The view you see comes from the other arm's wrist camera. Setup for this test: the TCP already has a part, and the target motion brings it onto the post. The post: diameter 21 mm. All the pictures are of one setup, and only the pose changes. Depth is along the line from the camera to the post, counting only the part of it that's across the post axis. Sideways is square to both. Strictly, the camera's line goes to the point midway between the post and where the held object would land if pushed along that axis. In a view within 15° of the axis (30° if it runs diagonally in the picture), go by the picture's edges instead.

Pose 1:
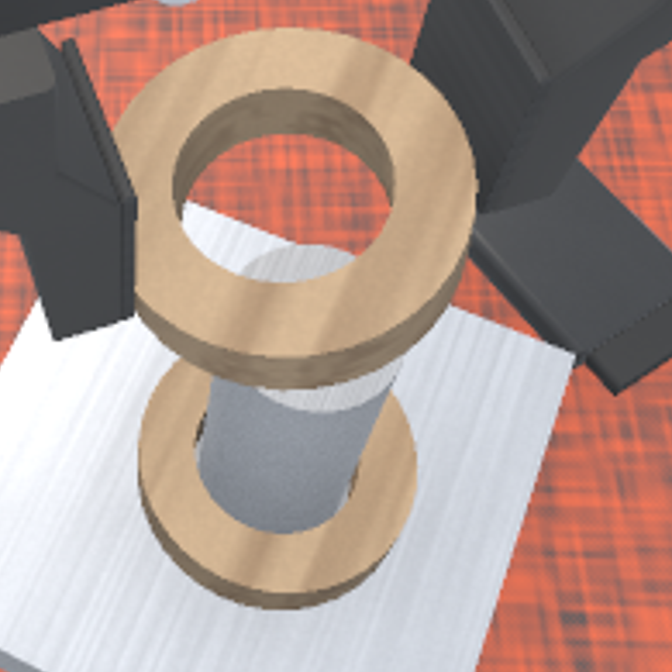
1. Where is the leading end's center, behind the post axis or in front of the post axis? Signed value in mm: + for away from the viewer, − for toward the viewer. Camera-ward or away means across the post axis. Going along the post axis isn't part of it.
6
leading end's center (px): (285, 223)

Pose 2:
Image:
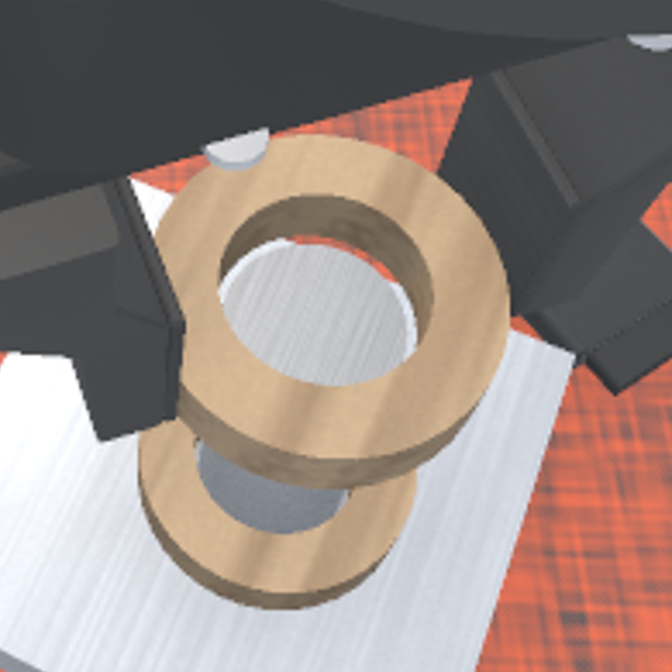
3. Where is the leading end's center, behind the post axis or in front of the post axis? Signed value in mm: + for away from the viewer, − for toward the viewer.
0
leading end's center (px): (313, 324)

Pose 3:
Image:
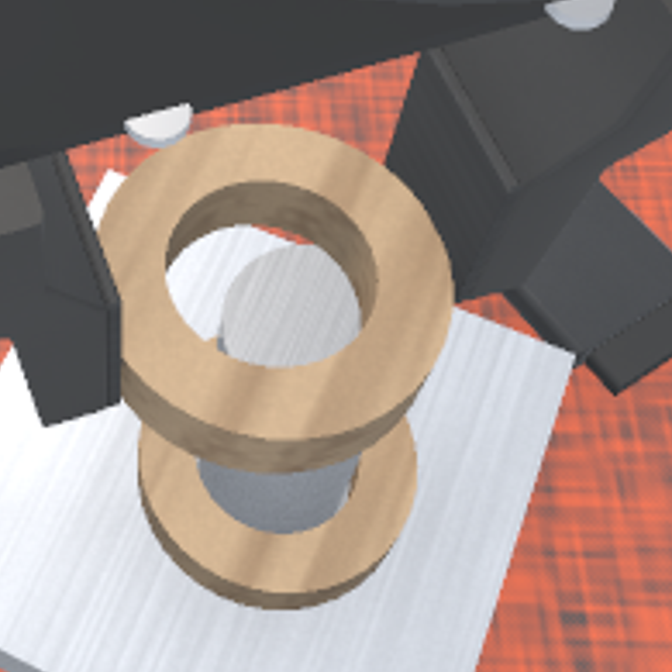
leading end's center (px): (259, 311)

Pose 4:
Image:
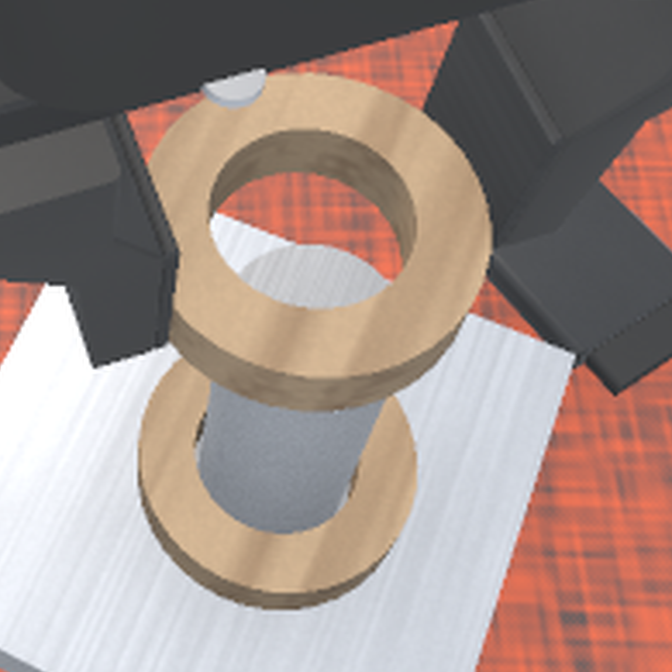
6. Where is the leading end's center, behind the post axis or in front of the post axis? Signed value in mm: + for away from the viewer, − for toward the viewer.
8
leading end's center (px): (301, 256)

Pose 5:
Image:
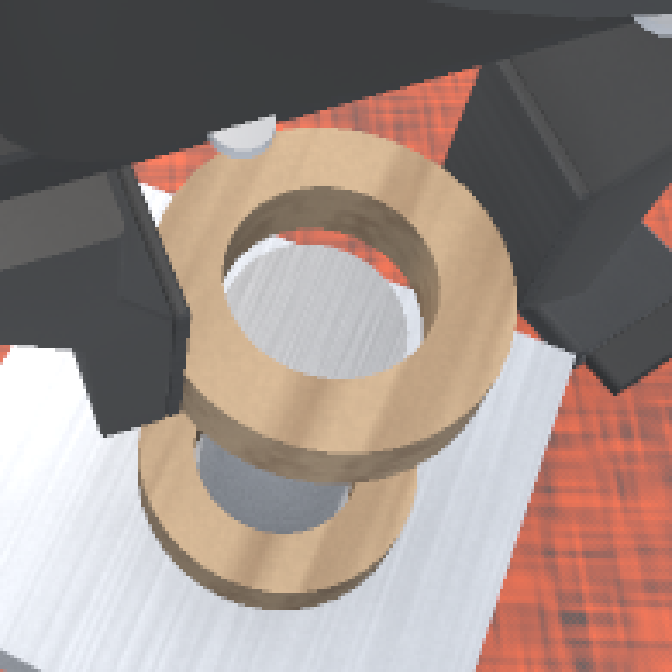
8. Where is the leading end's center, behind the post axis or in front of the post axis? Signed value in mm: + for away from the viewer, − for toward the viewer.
0
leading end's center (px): (318, 318)

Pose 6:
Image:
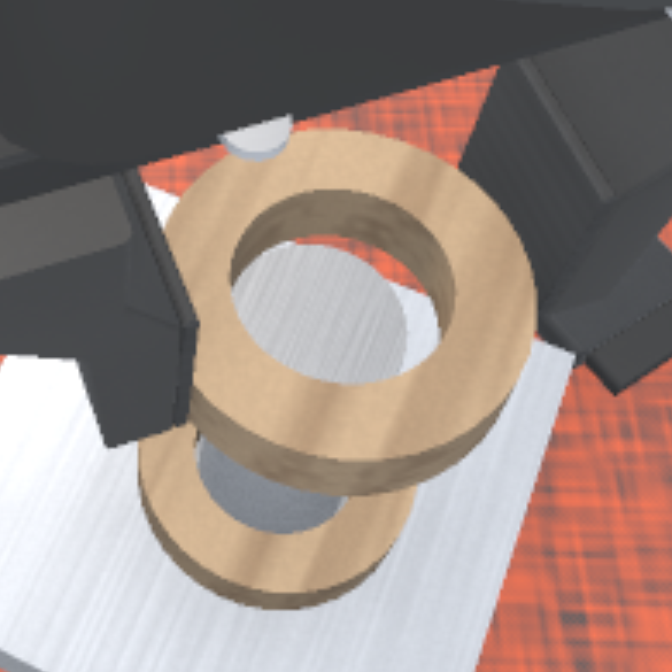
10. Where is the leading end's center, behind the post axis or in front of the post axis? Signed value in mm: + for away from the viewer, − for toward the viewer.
-2
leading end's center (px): (331, 325)

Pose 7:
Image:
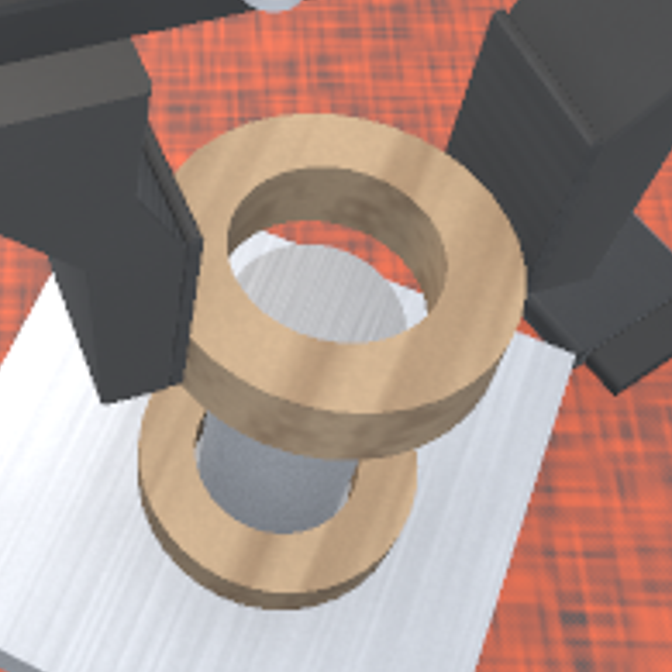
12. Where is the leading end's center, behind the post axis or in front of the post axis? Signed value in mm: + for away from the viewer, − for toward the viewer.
0
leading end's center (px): (321, 303)

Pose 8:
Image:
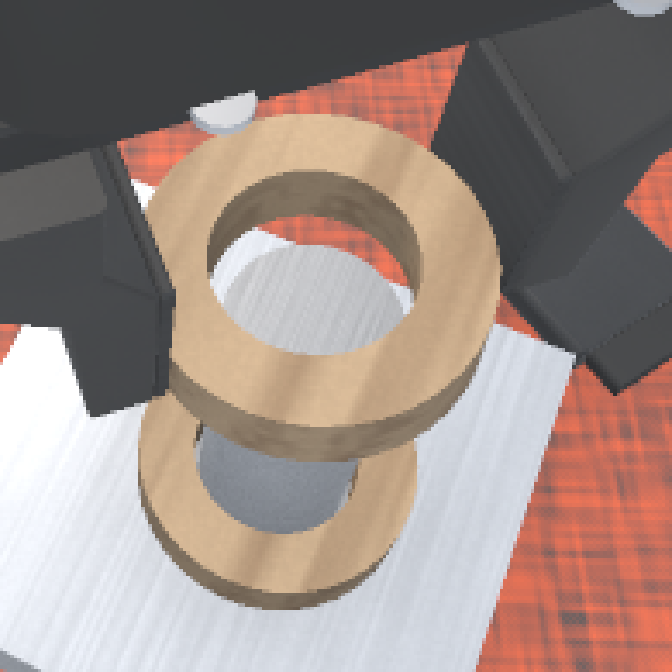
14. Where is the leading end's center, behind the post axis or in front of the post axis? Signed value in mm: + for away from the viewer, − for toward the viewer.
2
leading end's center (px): (309, 301)
